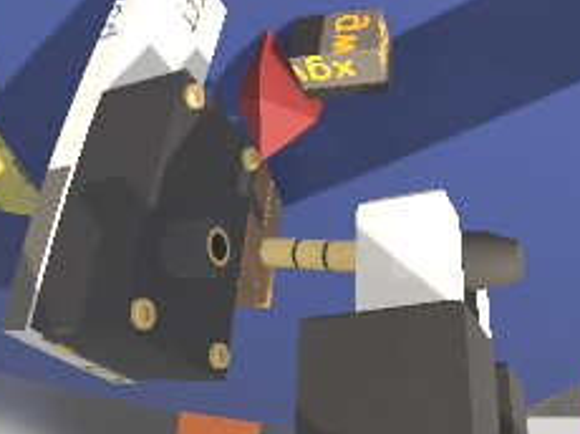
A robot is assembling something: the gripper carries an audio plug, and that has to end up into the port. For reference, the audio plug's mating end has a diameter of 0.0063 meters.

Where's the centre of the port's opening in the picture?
[218, 246]
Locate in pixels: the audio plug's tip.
[265, 251]
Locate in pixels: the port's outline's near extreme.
[211, 247]
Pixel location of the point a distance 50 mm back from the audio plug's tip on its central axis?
[481, 260]
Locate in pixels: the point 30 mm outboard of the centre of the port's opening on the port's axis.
[333, 234]
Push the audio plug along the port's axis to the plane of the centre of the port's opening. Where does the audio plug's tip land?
[217, 256]
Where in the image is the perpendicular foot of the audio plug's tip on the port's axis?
[267, 241]
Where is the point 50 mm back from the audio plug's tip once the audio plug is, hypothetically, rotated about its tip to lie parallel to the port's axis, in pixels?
[485, 226]
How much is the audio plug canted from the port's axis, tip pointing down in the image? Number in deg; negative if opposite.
-7.4
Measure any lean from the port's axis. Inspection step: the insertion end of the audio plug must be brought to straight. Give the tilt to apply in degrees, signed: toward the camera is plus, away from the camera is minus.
5.8°
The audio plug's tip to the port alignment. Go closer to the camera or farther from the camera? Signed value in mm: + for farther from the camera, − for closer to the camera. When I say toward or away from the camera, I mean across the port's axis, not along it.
1.1
